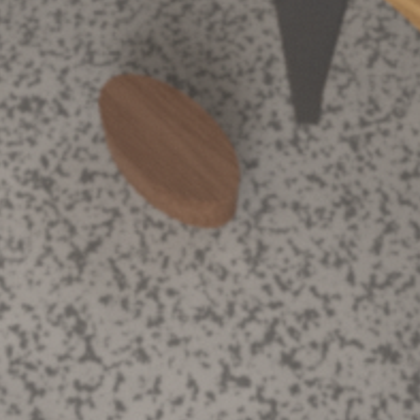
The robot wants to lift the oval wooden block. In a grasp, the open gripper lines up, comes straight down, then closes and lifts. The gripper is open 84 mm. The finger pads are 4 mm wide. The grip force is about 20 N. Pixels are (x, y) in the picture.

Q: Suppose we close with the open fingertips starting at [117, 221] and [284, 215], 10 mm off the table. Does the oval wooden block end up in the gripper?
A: No
